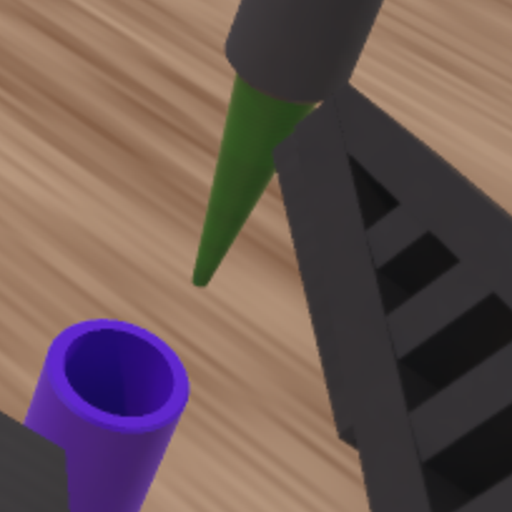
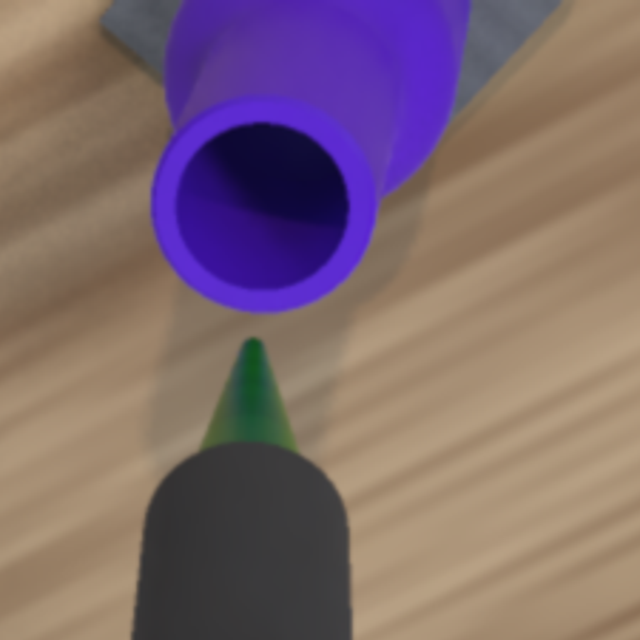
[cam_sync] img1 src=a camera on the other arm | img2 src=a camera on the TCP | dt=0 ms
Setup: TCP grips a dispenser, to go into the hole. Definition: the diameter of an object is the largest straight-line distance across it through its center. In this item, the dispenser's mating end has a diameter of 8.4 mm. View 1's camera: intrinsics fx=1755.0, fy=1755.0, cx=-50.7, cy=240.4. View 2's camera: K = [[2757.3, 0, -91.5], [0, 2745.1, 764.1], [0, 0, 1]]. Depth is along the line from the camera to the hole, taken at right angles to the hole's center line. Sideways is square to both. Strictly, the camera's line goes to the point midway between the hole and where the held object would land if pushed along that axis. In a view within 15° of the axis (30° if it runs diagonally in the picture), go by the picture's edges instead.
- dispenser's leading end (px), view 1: (199, 282)
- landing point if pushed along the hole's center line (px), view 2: (273, 285)
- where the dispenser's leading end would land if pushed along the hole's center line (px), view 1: (165, 364)
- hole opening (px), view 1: (118, 372)
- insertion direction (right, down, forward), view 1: [-0.18, 0.69, 0.70]
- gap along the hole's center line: 12.8 mm

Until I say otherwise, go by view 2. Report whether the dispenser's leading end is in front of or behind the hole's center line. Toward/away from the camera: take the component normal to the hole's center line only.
behind
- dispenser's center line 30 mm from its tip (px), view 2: (244, 559)

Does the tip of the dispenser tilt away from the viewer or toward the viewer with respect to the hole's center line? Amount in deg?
toward, 1 deg
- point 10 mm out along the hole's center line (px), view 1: (143, 308)

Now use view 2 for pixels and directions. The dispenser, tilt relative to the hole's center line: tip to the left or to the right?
left
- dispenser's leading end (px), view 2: (252, 349)
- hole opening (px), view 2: (261, 207)

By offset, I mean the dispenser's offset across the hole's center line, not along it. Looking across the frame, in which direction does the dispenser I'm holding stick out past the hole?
To the right.

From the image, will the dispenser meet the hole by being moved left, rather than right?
Yes

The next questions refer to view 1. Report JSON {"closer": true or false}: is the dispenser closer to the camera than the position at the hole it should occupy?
{"closer": false}
